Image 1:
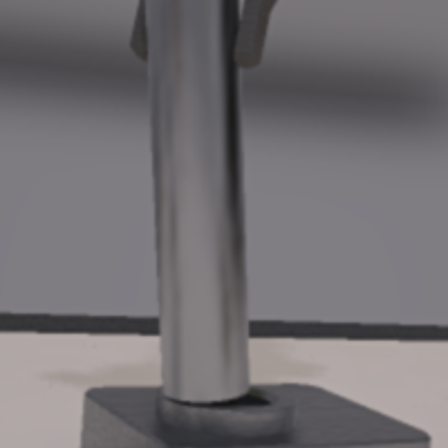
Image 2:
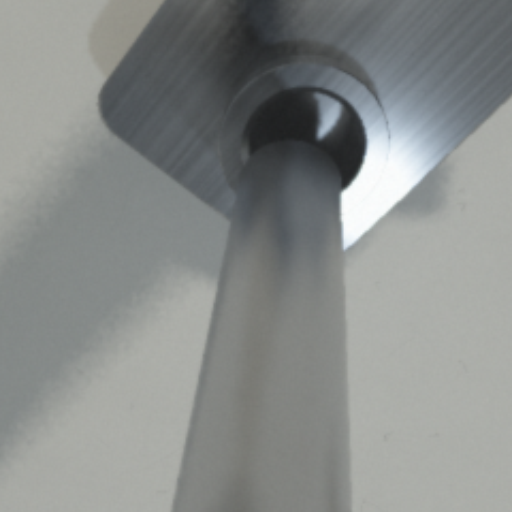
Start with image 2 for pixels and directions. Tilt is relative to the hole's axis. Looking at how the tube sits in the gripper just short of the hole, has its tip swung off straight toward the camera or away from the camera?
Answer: Its tip has swung 6° toward the camera.
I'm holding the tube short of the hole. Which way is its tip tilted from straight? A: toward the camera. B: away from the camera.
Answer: A
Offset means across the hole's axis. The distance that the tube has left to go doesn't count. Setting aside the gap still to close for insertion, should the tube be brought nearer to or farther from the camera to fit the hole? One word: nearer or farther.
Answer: nearer
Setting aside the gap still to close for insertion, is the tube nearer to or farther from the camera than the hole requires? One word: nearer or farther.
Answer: farther
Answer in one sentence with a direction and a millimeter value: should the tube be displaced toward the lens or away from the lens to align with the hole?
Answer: It should be displaced 8.9 mm toward the lens.
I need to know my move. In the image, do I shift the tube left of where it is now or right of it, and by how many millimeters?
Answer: Right of it, 4.7 mm
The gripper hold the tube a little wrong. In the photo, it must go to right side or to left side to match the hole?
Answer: Right side
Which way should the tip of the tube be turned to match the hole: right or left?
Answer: Left
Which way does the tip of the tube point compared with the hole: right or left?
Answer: Right
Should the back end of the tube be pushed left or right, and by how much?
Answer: Right, 5°
